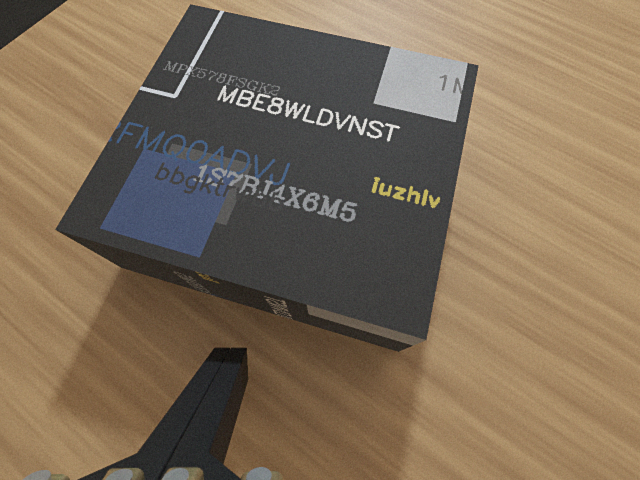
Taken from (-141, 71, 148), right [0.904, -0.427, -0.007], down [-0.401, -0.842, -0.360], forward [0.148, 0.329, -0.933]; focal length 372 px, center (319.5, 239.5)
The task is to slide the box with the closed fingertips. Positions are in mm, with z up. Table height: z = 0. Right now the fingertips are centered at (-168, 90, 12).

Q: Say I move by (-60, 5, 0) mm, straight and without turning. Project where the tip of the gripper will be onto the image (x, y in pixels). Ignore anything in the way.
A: (55, 430)

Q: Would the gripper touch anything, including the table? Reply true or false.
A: false

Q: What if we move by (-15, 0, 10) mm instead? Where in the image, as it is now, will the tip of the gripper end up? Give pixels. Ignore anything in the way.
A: (180, 383)
